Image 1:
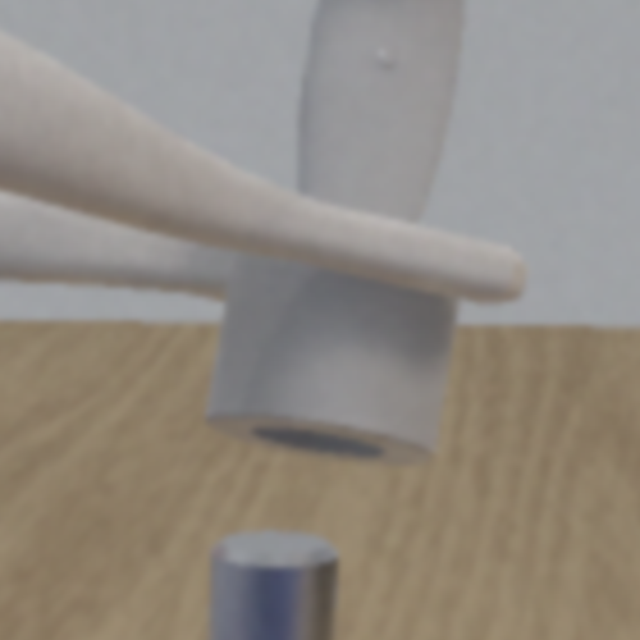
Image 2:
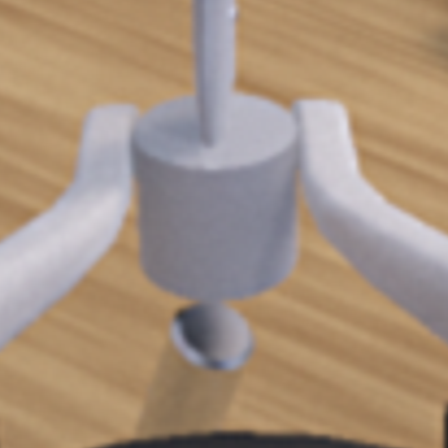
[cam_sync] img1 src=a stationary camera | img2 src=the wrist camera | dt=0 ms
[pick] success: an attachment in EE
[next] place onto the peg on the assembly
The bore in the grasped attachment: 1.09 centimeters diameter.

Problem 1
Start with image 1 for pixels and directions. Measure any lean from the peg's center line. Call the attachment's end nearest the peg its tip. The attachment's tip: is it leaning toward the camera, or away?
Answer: toward

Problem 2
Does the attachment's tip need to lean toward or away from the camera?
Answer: It needs to lean away from the camera.

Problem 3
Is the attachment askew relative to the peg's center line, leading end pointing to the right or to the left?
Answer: left

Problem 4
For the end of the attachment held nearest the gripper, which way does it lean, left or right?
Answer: right

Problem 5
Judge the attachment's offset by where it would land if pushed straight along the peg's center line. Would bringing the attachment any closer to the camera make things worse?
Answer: No
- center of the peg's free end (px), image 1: (274, 542)
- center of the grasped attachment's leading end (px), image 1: (319, 441)
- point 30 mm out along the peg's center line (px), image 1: (283, 162)
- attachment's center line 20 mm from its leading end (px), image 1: (360, 194)
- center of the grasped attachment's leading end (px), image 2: (218, 257)
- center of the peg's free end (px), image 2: (214, 330)
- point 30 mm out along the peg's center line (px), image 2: (285, 142)
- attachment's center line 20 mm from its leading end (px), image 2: (215, 101)
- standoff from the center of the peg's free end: 8 mm
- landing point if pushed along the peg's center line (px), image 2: (202, 300)
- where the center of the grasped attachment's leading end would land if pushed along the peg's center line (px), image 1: (316, 535)
